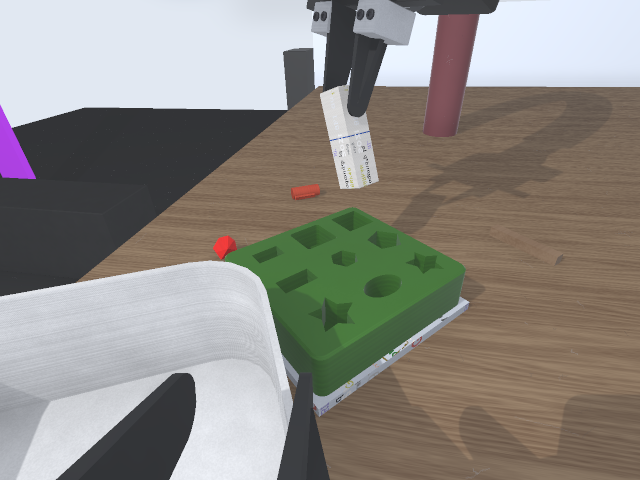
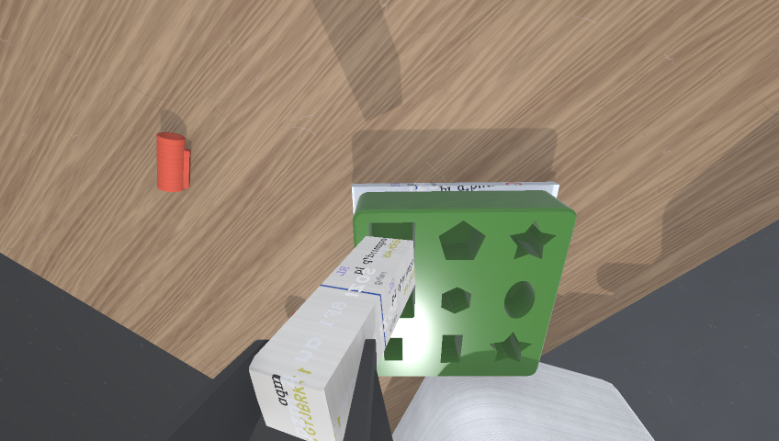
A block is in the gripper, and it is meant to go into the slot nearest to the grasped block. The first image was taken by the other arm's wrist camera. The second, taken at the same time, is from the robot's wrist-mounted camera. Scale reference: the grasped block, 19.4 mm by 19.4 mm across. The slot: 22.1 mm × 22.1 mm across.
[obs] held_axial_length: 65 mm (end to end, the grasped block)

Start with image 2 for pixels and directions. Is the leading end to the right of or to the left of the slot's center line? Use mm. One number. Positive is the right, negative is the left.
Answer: -0.5
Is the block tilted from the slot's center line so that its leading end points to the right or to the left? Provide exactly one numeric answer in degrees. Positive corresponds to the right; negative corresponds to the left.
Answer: 19
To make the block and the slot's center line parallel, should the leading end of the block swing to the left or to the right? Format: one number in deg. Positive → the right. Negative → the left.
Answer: -19
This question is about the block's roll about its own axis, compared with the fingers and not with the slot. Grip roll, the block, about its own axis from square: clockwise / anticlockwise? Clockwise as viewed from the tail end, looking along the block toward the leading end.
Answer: anticlockwise
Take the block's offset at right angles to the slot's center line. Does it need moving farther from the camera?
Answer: Yes.
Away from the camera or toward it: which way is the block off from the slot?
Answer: toward
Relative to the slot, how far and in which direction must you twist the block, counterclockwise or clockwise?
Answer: Twist it 4° clockwise.
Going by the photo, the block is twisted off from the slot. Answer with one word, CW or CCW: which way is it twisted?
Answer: CCW
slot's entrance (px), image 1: (352, 220)
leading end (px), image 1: (359, 185)
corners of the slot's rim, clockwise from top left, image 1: (331, 219), (353, 210), (373, 221), (350, 231)
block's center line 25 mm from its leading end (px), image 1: (352, 149)
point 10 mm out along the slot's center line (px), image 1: (352, 208)
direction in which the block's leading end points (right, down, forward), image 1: [0.22, 0.94, 0.27]
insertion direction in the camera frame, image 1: [0.02, 0.85, 0.52]
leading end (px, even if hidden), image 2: (391, 259)
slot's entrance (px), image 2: (392, 243)
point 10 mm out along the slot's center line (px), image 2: (392, 253)
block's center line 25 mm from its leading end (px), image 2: (365, 297)
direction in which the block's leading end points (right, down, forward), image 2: [0.34, -0.39, 0.86]
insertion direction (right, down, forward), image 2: [0.01, -0.41, 0.91]
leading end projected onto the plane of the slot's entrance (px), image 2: (391, 231)
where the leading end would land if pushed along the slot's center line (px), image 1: (358, 217)
